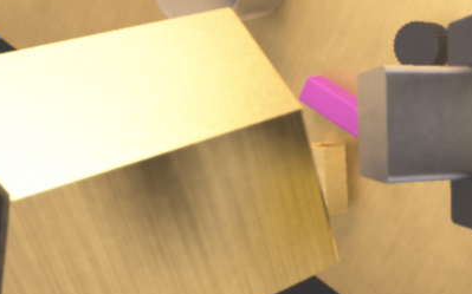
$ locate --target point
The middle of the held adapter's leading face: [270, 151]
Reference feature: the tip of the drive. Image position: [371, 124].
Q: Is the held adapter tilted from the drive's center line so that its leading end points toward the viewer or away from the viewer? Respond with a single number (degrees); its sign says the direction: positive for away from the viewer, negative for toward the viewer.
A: 10
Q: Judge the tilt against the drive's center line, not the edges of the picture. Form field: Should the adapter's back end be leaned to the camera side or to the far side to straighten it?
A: The back end should be leaned 10° to the far side.
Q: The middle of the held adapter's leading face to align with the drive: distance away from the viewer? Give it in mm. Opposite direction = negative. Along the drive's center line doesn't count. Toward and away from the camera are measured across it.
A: -0.8
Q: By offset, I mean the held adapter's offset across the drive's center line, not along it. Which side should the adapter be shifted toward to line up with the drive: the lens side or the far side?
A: the lens side
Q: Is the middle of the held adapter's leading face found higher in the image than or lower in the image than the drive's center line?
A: Lower
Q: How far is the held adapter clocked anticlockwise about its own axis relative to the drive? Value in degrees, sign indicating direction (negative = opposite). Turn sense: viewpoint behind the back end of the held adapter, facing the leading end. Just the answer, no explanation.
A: -15
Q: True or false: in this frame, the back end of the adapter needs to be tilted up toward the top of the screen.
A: True
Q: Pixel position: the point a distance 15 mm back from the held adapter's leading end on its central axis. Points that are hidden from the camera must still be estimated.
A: [121, 203]
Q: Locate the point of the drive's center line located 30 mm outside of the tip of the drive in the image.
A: [65, 130]
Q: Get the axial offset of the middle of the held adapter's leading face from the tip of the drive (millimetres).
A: 11.1
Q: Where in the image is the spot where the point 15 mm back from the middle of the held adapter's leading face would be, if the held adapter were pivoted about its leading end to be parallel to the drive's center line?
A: [113, 156]
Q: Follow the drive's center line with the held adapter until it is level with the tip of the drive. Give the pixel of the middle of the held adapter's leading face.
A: [369, 148]
